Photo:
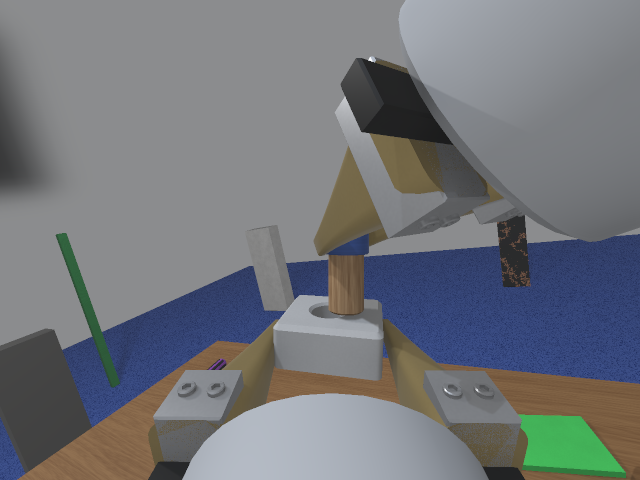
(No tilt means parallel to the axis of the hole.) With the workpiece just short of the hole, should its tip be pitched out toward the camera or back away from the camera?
Back away from the camera
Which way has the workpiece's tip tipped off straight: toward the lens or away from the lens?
Toward the lens, by 8°.
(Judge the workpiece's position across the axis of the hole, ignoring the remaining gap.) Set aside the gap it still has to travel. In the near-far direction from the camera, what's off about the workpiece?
It's too near the camera.
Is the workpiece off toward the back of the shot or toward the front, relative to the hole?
Toward the front
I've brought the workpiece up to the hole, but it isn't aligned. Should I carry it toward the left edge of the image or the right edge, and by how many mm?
The left edge, 7.8 mm
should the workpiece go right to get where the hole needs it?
no
